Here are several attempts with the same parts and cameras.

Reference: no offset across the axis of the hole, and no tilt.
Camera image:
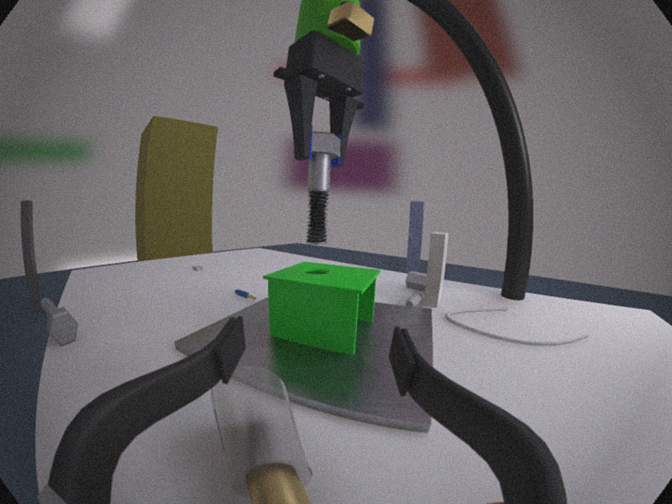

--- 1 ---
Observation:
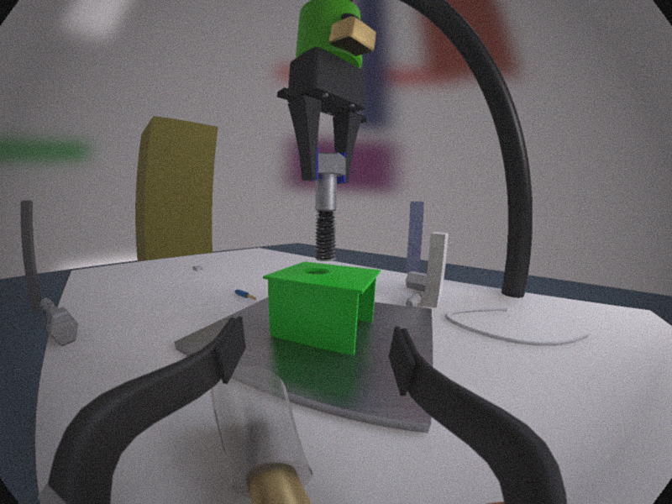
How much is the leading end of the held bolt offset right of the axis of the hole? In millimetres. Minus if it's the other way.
8.6
